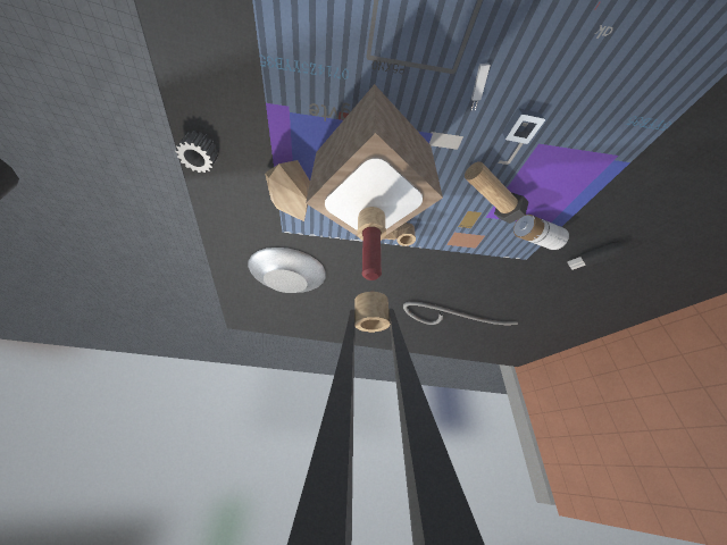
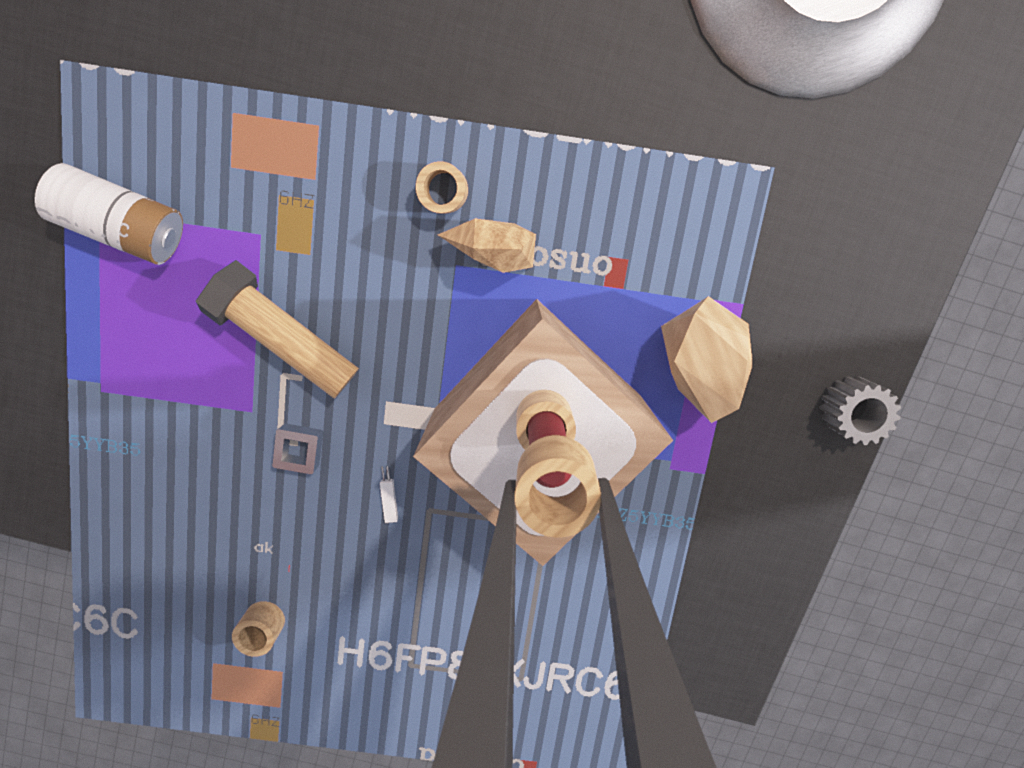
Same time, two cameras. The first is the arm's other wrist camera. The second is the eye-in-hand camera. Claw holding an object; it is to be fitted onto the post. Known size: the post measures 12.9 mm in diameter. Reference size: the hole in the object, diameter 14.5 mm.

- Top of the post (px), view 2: (552, 470)
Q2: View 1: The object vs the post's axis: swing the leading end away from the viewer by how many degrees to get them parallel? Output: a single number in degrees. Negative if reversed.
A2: -1
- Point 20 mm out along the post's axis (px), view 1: (371, 303)
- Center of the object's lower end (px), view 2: (555, 471)
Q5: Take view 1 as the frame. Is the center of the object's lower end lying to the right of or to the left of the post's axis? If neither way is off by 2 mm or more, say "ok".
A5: ok
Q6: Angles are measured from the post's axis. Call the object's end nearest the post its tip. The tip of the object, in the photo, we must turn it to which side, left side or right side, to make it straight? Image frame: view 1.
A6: right
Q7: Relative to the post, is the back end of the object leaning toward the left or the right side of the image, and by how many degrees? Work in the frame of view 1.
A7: Toward the right side, 2 degrees
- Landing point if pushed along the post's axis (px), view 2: (552, 453)
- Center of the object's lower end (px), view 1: (371, 299)
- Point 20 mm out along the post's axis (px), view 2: (556, 498)
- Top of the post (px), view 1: (371, 276)
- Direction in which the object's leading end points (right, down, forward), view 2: [0.04, -0.25, 0.97]
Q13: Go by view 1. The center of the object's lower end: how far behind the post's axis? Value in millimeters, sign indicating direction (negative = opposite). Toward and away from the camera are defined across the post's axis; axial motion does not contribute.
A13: 5
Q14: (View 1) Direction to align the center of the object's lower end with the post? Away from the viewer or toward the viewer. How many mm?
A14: Toward, 5 mm
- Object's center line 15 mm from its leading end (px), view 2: (557, 494)
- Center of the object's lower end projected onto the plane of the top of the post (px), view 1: (371, 281)
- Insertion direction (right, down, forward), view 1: [0.04, -0.81, 0.58]
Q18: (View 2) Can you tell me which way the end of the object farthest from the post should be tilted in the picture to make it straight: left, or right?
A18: Right
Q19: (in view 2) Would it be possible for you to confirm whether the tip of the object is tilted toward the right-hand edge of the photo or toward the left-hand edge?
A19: It is tilted toward the right-hand edge.
